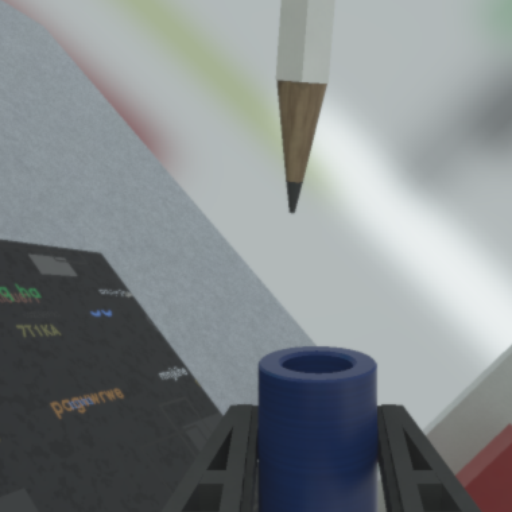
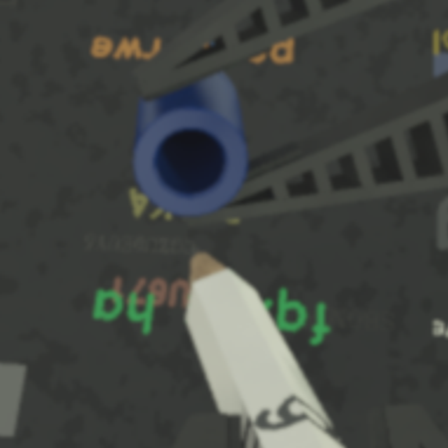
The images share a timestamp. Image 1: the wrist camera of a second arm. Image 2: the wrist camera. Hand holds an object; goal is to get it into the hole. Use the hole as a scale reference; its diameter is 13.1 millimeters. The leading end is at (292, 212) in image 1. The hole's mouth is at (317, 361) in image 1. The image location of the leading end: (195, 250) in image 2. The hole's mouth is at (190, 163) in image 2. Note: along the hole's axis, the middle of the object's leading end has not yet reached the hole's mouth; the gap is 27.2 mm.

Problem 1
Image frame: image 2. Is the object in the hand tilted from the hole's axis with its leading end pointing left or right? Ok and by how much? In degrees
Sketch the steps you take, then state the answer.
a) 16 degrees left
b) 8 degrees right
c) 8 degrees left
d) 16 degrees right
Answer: Leading end at (195, 250)
50 mm back along its center line: (256, 382)
If it were straight, that would be at (201, 433)
The difference has a component of 56.6 px right
At about 8.14 px/mm, that's 56.6 / 8.14 = 7.0 mm
Its tail end leans asin(7.0 / 50) = 8° that way, so its leading end points left
So: c
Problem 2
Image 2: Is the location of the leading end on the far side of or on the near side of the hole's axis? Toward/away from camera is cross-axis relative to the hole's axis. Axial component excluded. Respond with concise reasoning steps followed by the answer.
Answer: Image 2: leading end at (195, 250), hole at (190, 163)
Image 1: leading end at (292, 212), hole at (317, 361)
Let g be the gap along the axis, d the offset away from image 2's camera, and s the offset to the right in image 2
s ≈ 0.4 mm
In image 2 it looks 14.4 mm out along the axis: 0.37 g + 0.93 d = 14.4
In image 1 it looks 26.3 mm out along the axis: 0.96 g + 0.07 d - 0.27 s = 26.3
Solving: g = 27.2 mm, d = 4.7 mm
So: far side
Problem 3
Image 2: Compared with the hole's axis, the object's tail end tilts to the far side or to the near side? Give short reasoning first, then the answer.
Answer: If it were straight, the object would be seen about 26° from end-on
It's seen about 20° from end-on
Its tail end leans 26 - 20 = 6° to the near side, so its leading end points to the far side
So: near side
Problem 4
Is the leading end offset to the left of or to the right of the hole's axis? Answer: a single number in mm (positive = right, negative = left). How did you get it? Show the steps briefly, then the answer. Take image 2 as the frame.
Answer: Leading end at (195, 250), hole at (190, 163)
Gap along the axis ≈ 27.2 mm
Pushed straight in, it lands at (193, 186)
Its miss has a component of 1.9 px right
Scale that way ≈ 5.27 px/mm
Offset = 1.9 / 5.27 = 0.4 mm
So: 0.4
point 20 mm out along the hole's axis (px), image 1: (317, 252)
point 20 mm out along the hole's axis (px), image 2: (191, 206)
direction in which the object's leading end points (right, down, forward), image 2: [-0.21, -0.09, 0.97]
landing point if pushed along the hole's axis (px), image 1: (292, 359)
